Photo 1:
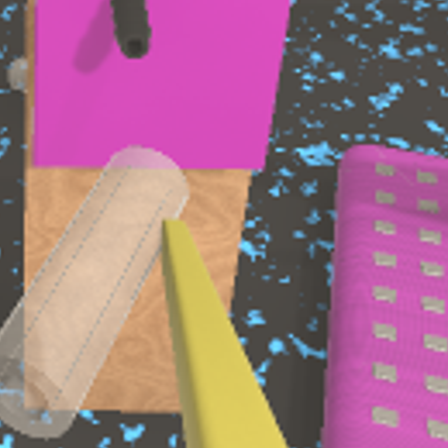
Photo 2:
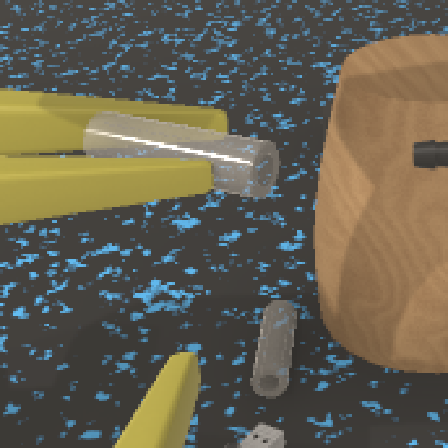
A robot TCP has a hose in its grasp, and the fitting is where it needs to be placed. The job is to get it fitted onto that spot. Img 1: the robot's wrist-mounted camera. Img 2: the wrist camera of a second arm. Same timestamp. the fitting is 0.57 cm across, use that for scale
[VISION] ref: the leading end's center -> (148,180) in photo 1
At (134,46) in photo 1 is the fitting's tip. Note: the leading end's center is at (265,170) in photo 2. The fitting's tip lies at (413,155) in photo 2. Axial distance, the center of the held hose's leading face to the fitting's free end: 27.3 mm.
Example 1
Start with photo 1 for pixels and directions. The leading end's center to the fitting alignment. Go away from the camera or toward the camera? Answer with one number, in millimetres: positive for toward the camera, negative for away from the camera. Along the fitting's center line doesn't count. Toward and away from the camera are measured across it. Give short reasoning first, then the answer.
Photo 1: leading end at (148,180), fitting at (134,46)
Photo 2: leading end at (265,170), fitting at (413,155)
Let g be the gap along the axis, d the offset away from photo 1's camera, and s the offset to the right in photo 1
s ≈ -0.8 mm
In photo 1 it looks 17.2 mm out along the axis: 0.56 g + 0.83 d = 17.2
In photo 2 it looks 27.3 mm out along the axis: 1.0 g + 0.01 d - 0.03 s = 27.3
Solving: g = 27.3 mm, d = 2.3 mm
=> 2.3

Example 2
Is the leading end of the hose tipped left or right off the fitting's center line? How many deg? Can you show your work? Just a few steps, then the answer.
Leading end at (148,180)
30 mm back along its center line: (51,348)
If it were straight, that would be at (175,374)
The difference has a component of 120.3 px left
At about 9.59 px/mm, that's 120.3 / 9.59 = 12.5 mm
Its rear end leans asin(12.5 / 30) = 25° that way, so its leading end points right
=> right, 25°

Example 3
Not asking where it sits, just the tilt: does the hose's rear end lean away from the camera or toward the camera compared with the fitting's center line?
toward
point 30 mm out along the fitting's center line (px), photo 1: (154,179)
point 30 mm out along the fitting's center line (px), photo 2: (249,160)
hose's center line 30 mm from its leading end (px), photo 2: (131,143)
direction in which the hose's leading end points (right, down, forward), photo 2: [0.92, 0.16, -0.35]
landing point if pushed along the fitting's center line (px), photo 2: (413,166)
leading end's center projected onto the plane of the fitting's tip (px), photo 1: (131,60)
